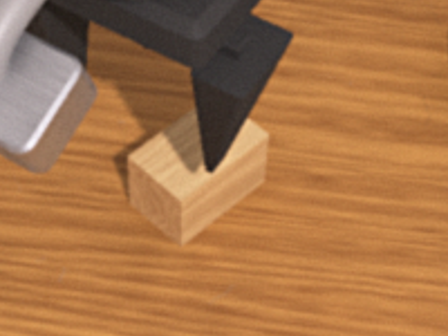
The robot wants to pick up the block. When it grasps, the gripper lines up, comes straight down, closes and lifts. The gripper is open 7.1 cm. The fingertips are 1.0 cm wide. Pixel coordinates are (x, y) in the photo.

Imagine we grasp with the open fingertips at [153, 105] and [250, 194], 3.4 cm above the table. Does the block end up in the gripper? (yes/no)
yes
